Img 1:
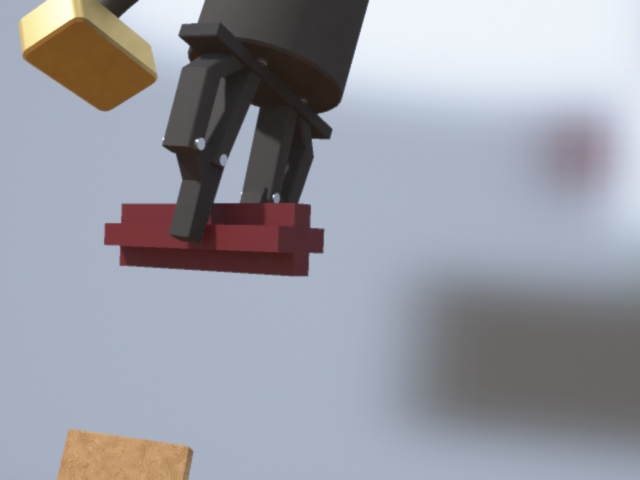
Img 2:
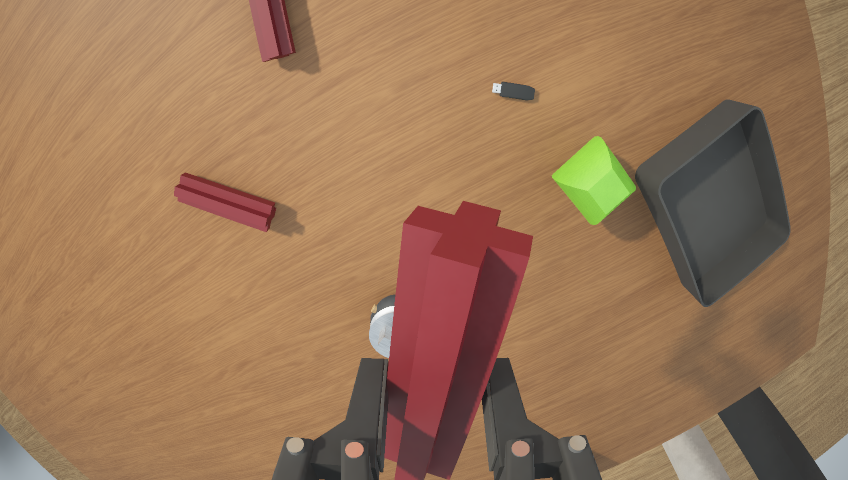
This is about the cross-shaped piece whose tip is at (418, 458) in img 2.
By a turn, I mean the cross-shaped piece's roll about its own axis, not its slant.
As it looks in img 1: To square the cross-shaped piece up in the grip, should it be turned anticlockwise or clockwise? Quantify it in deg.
18 degrees clockwise
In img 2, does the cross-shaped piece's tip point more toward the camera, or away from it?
Away
